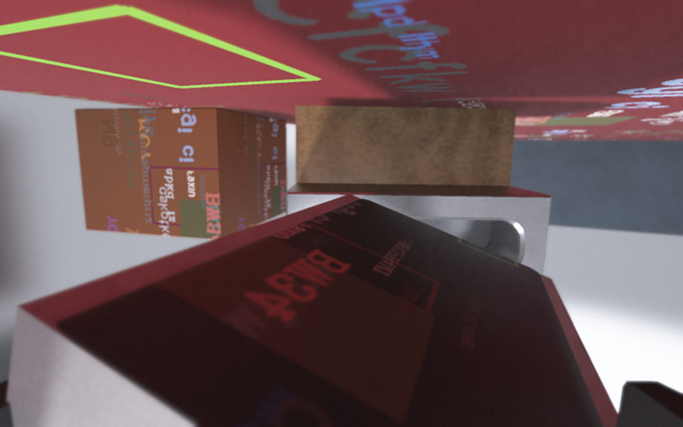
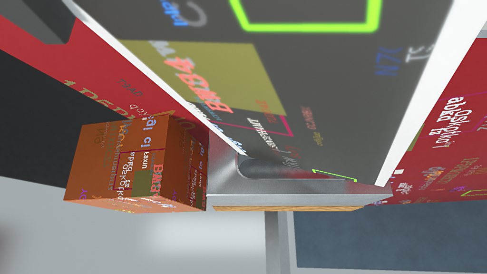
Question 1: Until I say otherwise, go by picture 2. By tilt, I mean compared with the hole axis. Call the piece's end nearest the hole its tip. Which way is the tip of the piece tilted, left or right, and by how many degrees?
Right, 20.2 degrees
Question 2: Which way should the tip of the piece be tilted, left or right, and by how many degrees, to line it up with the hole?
Left, 20.2 degrees
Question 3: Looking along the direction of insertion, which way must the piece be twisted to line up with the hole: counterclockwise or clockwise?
counterclockwise
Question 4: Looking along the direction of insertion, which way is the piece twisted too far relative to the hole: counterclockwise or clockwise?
clockwise
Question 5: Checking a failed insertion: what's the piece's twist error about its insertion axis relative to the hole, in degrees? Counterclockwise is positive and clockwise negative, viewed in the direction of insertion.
-18.9°
